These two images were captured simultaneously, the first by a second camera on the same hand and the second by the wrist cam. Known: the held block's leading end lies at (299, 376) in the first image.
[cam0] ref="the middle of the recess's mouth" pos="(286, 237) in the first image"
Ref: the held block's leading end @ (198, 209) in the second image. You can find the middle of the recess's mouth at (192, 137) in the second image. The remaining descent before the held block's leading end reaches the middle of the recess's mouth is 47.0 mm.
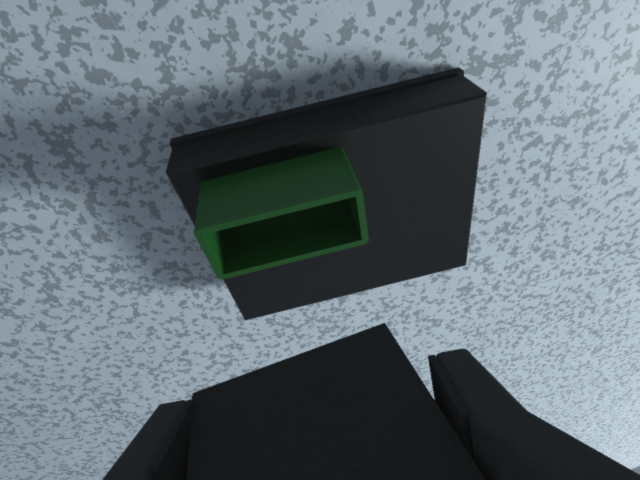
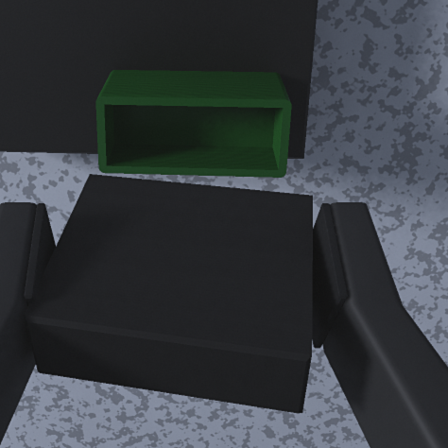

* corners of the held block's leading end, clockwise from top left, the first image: (197, 391), (381, 324), (389, 363), (218, 428)
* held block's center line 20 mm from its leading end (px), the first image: (320, 456)
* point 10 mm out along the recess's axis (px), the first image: (289, 258)
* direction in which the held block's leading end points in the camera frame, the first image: [-0.24, -0.42, 0.87]
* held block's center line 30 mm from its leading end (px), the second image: (172, 326)
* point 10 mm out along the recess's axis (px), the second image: (191, 151)
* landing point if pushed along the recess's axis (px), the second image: (200, 130)
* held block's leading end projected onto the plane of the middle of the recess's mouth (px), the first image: (281, 244)
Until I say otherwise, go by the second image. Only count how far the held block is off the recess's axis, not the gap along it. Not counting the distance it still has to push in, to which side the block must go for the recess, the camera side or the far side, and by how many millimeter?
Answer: To the far side, 2.3 mm.
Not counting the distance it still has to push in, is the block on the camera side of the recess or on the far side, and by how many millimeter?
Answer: On the camera side, 2.3 mm.
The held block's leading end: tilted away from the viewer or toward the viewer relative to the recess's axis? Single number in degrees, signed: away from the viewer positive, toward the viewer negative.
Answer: -14
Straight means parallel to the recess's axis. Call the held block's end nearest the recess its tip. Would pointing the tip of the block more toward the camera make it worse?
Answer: Yes
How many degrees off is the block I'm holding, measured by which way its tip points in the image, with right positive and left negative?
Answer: 7°
